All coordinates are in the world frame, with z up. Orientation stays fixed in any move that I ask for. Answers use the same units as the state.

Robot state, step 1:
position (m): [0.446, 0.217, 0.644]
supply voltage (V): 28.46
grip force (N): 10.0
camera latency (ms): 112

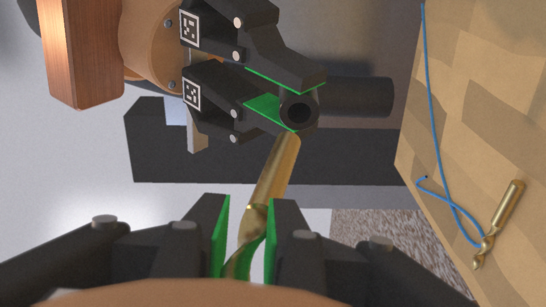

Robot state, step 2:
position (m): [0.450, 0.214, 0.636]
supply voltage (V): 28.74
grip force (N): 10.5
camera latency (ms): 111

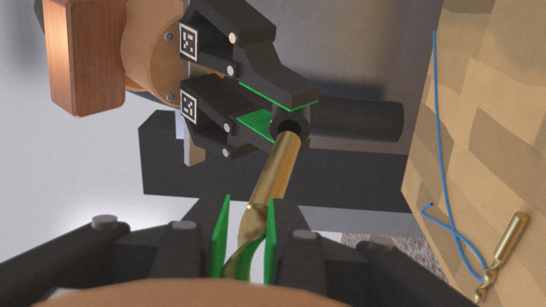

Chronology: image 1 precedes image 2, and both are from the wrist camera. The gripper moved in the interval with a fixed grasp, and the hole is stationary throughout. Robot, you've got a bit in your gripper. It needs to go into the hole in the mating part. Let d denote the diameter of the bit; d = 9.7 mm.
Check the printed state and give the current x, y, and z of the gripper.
[0.450, 0.214, 0.636]
